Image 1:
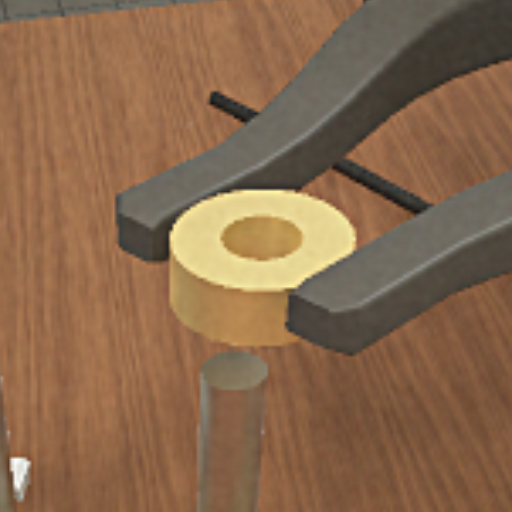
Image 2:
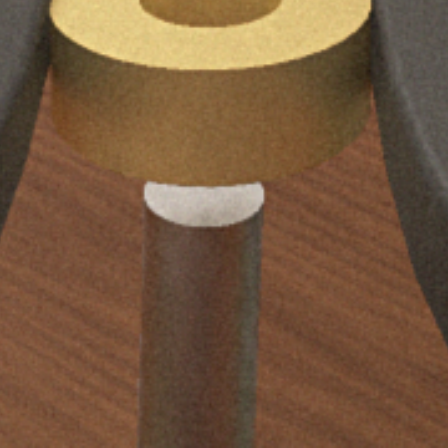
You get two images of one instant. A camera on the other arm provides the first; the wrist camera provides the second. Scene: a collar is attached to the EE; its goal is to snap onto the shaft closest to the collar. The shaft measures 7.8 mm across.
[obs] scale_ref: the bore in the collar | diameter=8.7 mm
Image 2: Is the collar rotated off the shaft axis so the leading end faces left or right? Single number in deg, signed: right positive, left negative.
+2

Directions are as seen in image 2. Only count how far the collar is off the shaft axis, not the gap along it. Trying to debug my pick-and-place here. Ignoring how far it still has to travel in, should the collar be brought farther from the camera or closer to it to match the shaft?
Farther

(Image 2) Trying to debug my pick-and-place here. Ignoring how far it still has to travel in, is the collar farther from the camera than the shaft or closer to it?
Closer

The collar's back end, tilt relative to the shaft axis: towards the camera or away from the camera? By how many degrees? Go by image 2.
1° away
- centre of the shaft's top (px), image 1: [234, 370]
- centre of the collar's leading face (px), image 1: [256, 296]
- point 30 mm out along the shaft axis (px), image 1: [248, 100]
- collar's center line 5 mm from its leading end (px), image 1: [260, 254]
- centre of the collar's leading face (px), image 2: [211, 106]
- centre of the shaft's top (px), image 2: [204, 193]
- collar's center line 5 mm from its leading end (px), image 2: [210, 28]
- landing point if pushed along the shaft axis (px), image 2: [207, 223]
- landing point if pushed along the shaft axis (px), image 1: [252, 356]

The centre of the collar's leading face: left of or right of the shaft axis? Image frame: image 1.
right

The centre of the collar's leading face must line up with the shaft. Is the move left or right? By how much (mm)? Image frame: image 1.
2 mm left
